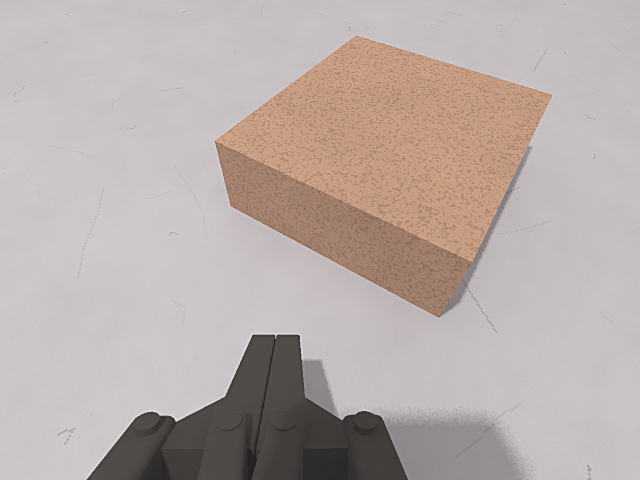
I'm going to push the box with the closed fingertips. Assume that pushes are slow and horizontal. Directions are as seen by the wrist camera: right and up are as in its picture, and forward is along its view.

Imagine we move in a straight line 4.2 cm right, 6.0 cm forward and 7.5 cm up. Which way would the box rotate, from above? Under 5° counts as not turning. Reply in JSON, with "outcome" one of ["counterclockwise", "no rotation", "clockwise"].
{"outcome": "no rotation"}

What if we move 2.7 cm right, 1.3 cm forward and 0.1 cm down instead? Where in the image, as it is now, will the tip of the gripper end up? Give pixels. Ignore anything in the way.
(366, 342)
